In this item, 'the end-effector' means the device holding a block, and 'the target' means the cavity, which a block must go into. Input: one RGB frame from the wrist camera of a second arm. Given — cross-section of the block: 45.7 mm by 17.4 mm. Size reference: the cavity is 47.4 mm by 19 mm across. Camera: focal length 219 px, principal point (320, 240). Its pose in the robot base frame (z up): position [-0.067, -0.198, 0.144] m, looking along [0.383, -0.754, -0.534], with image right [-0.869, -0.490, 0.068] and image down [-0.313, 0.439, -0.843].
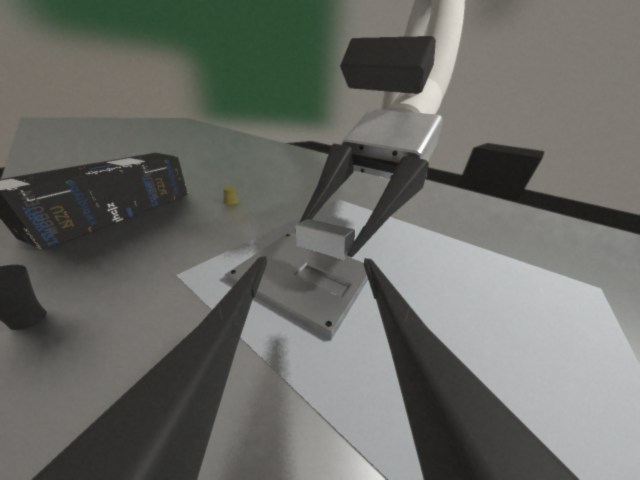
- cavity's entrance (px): (323, 278)
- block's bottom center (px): (324, 249)
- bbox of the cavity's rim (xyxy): [295, 263, 351, 296]
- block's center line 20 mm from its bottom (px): (324, 226)
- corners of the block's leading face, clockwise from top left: (298, 246), (308, 239), (352, 252), (343, 260)
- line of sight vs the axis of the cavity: 48 degrees
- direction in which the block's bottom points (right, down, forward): [0.01, 0.91, 0.42]
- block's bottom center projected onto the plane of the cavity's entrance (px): (321, 276)
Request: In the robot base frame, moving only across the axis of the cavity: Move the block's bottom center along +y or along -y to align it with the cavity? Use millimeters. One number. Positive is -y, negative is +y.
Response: -2
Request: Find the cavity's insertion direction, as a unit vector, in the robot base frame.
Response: [0.00, 0.00, -1.00]
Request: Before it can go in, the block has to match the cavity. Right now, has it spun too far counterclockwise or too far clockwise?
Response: clockwise
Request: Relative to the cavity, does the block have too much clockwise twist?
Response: Yes.
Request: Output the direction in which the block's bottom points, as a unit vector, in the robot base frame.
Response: [-0.13, 0.08, -0.99]
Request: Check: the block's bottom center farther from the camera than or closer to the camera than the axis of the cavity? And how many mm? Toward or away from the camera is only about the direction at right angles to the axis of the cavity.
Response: farther, 2 mm
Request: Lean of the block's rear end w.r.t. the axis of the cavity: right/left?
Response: left
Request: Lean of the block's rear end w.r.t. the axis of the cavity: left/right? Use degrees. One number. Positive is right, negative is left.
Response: -5
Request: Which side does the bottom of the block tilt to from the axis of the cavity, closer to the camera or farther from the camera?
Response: closer
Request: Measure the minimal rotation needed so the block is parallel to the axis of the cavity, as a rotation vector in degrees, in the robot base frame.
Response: [-4, -7, 0]
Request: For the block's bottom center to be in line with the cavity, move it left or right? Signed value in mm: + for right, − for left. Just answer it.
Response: 1
